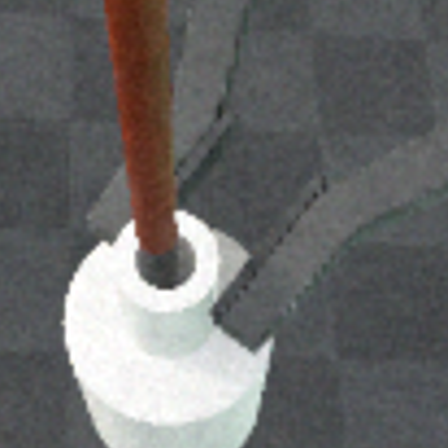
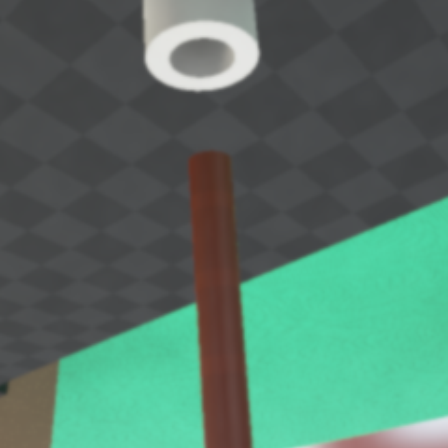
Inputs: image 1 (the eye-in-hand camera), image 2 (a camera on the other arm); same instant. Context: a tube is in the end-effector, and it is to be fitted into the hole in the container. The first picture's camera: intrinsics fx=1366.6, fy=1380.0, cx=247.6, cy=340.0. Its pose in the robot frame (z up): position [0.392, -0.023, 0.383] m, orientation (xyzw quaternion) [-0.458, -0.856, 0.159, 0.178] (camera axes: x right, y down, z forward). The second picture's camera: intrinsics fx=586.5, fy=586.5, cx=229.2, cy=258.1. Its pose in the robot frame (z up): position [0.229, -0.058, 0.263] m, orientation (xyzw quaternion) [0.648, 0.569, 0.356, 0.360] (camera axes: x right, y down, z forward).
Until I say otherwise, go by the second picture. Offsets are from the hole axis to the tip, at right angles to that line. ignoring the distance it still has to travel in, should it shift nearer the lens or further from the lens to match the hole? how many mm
nearer the lens, 1.6 mm
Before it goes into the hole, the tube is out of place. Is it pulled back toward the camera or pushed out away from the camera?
Pushed out
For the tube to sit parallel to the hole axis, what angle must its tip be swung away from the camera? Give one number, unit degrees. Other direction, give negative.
0
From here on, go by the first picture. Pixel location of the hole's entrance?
(165, 259)
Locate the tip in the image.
(156, 234)
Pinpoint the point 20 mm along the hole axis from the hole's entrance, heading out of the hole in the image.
(162, 216)
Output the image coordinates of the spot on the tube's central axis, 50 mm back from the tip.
(143, 86)
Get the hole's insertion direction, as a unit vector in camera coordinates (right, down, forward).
[-0.04, 0.26, 0.97]
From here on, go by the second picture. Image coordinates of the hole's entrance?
(202, 58)
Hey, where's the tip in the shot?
(209, 160)
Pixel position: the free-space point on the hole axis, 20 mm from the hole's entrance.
(210, 181)
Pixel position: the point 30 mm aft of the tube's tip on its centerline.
(223, 368)
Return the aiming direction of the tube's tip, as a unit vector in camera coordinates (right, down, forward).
[-0.07, -0.96, 0.27]
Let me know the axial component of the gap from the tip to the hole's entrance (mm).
16.0 mm
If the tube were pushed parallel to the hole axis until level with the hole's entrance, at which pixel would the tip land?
(203, 65)
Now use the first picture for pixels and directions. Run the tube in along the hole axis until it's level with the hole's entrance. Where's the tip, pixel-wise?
(159, 267)
